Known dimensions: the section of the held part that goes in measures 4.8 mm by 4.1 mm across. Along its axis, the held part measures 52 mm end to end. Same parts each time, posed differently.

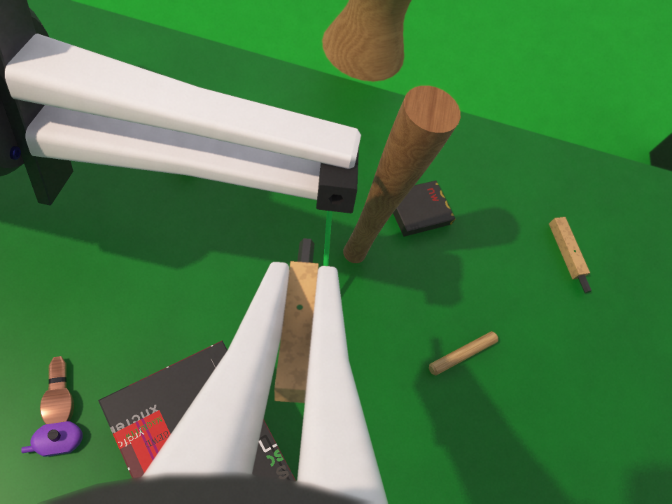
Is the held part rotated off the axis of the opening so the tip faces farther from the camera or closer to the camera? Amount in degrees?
0°

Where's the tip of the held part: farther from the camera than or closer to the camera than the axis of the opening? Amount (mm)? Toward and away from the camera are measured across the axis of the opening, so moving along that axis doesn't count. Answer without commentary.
Closer, 3.1 mm

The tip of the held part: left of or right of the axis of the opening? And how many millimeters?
Left, 8.4 mm
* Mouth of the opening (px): (336, 199)
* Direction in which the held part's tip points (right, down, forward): [0.05, -0.77, 0.63]
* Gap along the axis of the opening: 22.9 mm

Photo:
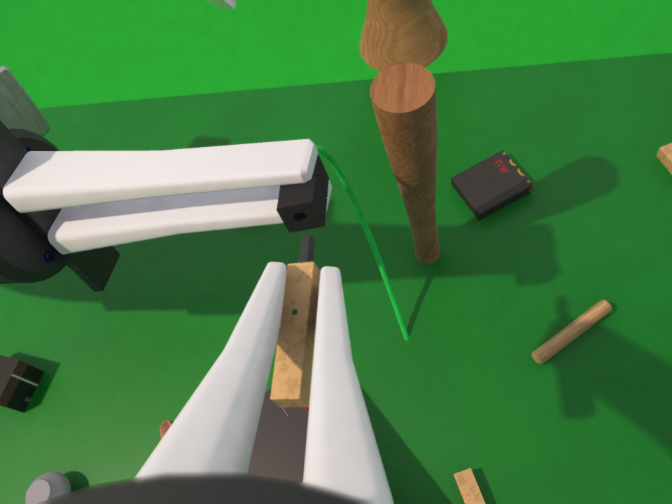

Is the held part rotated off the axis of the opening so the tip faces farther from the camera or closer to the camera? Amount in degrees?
Closer, 9°

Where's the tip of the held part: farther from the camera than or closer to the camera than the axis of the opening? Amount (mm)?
Closer, 4.1 mm

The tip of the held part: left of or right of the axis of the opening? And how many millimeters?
Right, 3.1 mm
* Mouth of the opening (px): (301, 217)
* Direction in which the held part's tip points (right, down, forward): [0.07, -0.86, 0.51]
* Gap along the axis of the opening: 11.7 mm

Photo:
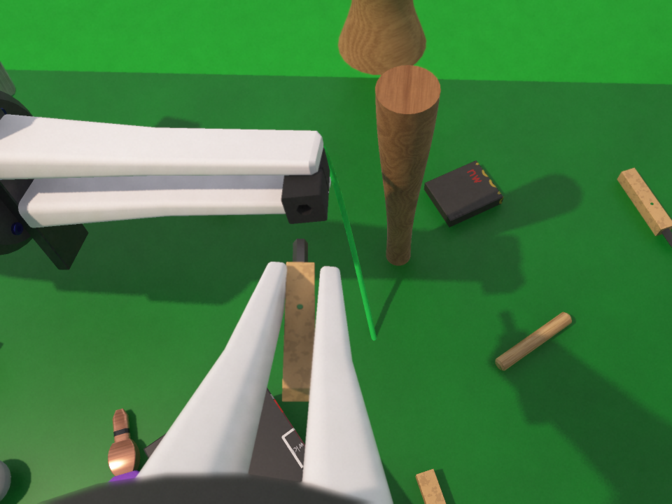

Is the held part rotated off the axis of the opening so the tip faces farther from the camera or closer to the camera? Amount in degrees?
Farther, 1°

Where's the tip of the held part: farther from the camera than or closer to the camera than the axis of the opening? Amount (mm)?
Farther, 3.2 mm

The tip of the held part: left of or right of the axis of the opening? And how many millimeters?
Left, 0.3 mm
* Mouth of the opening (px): (304, 209)
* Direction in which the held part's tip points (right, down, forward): [-0.03, -0.77, 0.64]
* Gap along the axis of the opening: 11.2 mm

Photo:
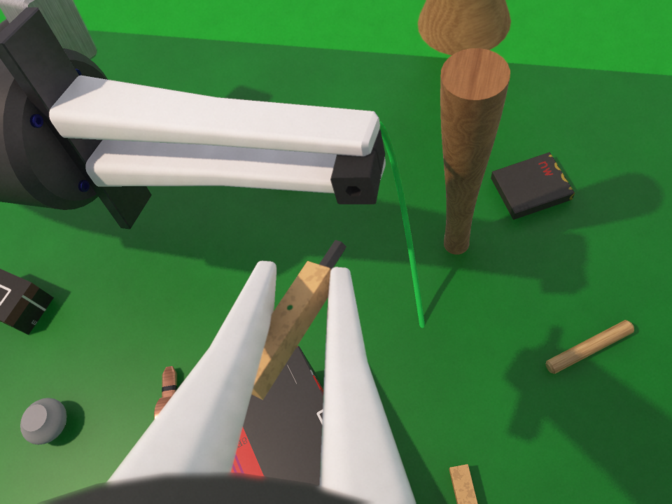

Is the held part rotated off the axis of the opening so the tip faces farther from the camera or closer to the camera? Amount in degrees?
Closer, 9°

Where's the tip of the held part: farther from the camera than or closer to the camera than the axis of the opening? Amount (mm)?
Farther, 5.9 mm

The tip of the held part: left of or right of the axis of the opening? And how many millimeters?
Left, 0.4 mm
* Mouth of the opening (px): (353, 191)
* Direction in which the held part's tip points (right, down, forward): [0.49, -0.75, 0.44]
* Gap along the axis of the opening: 17.5 mm

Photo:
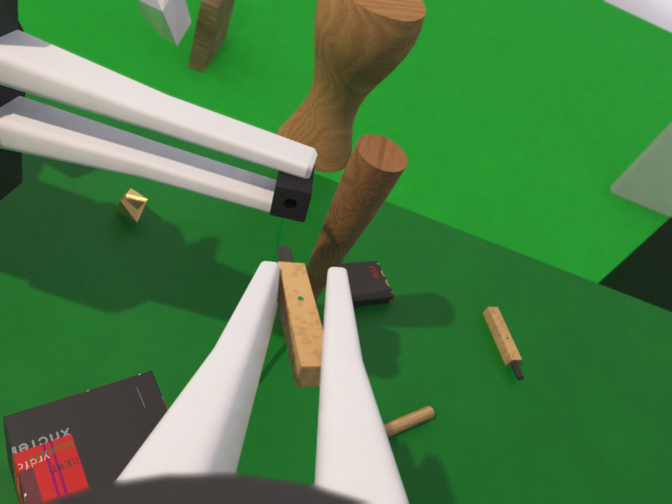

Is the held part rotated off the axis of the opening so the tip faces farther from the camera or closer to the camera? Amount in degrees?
Closer, 1°

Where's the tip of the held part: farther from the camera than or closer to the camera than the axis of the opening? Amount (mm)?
Farther, 0.2 mm

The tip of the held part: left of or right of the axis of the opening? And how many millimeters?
0.0 mm
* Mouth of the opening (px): (290, 204)
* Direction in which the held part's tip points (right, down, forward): [-0.22, -0.61, 0.76]
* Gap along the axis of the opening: 27.4 mm

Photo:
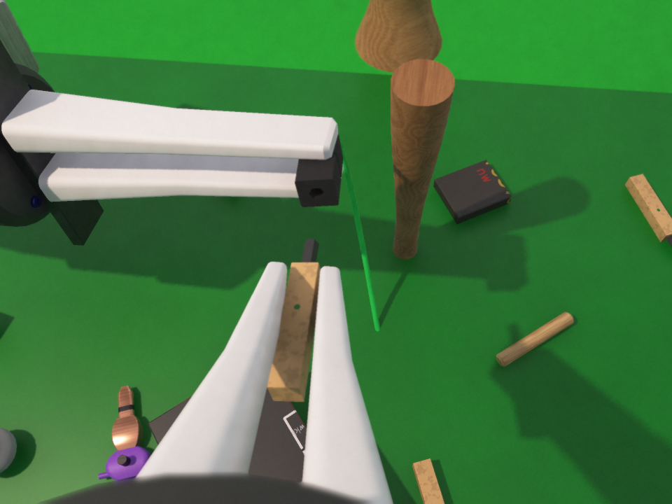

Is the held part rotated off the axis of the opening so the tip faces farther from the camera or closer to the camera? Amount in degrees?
0°

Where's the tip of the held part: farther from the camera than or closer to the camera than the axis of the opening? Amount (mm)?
Farther, 2.9 mm

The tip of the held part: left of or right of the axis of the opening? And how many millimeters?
Right, 0.5 mm
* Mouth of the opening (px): (317, 193)
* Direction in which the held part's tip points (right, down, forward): [0.10, -0.76, 0.64]
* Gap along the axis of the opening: 19.2 mm

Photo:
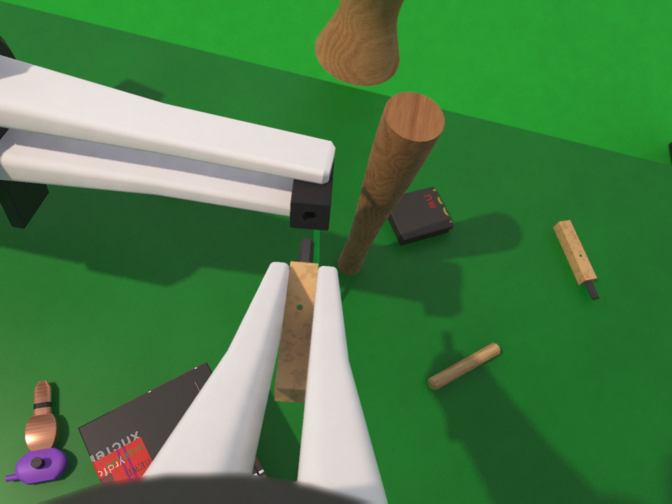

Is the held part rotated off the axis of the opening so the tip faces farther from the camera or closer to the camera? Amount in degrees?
0°

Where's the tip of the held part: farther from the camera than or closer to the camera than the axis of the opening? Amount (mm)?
0.0 mm

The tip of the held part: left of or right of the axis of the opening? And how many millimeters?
0.0 mm
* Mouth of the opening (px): (309, 216)
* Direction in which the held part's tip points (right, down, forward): [0.05, -0.77, 0.63]
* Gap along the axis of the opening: 10.9 mm

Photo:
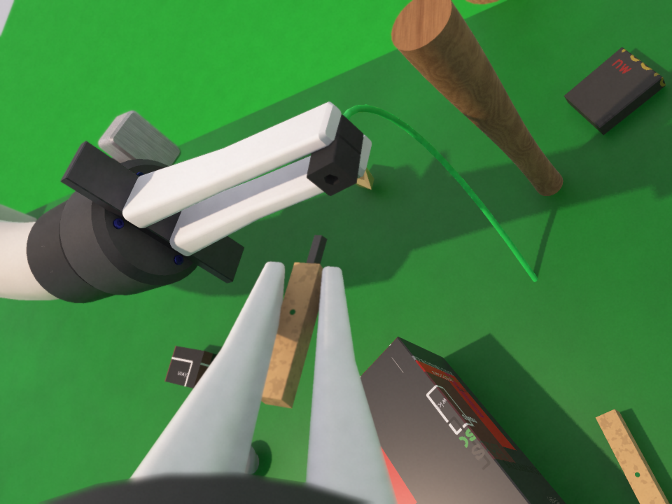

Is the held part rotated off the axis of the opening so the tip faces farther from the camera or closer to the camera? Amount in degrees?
Closer, 7°

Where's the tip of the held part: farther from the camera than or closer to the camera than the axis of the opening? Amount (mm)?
Closer, 1.7 mm

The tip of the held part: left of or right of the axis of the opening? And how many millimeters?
Left, 0.2 mm
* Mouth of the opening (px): (331, 179)
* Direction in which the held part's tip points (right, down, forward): [0.23, -0.86, 0.46]
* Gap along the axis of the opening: 25.8 mm
